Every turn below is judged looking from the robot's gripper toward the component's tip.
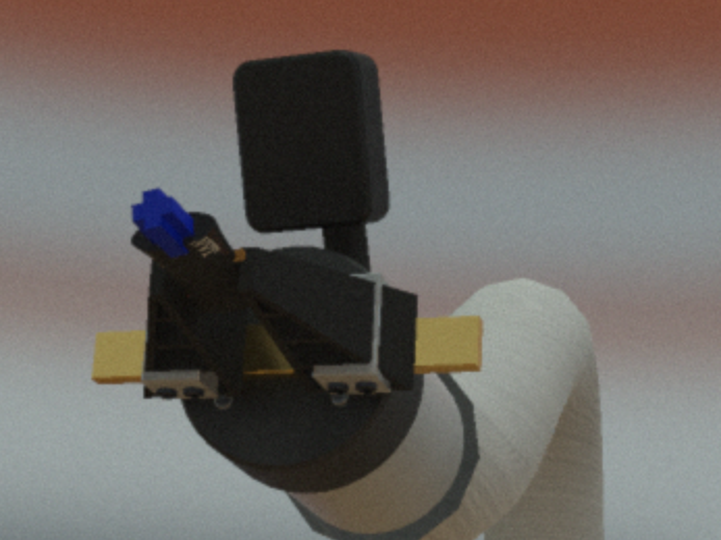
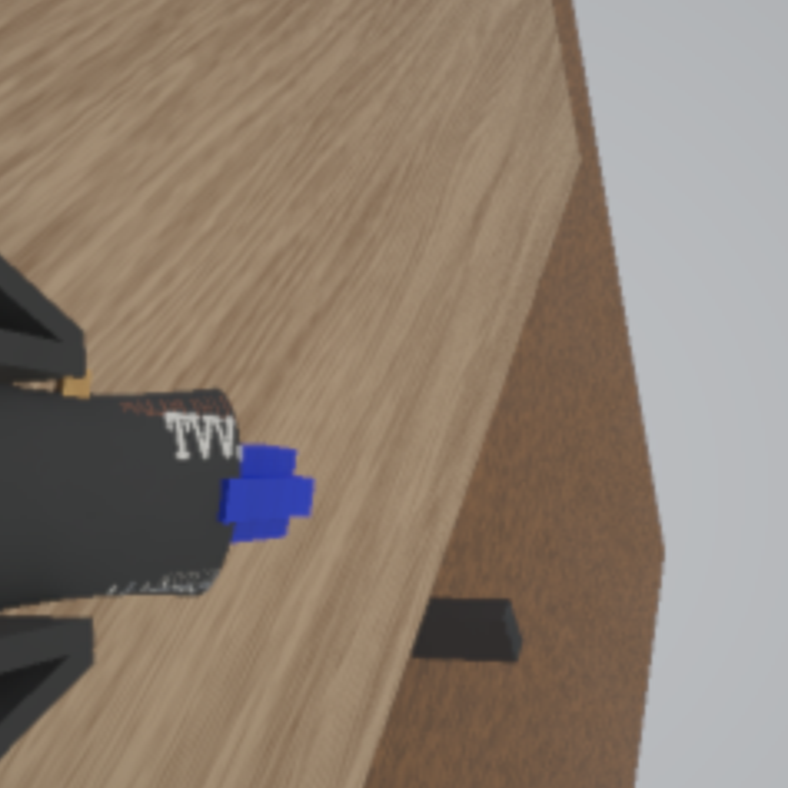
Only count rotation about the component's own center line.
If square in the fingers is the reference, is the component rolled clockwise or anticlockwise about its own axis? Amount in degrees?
Clockwise, 10°
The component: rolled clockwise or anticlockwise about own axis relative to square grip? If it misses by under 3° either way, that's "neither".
Clockwise
